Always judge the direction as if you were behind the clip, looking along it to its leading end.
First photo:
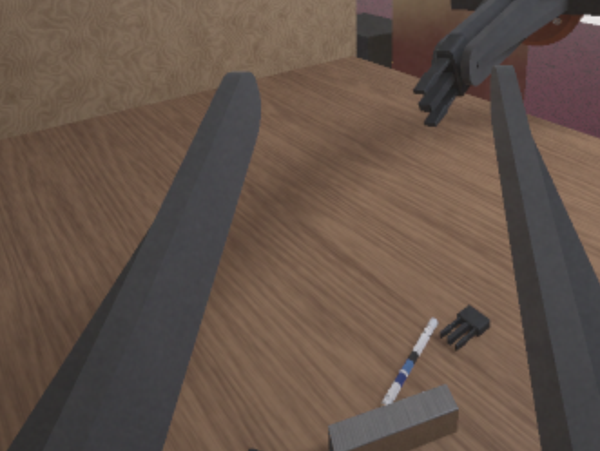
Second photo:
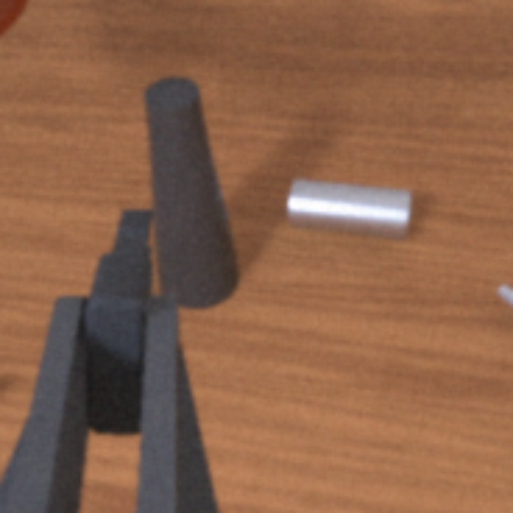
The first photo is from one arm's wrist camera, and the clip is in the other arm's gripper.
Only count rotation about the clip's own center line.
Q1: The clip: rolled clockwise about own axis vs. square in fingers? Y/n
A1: yes
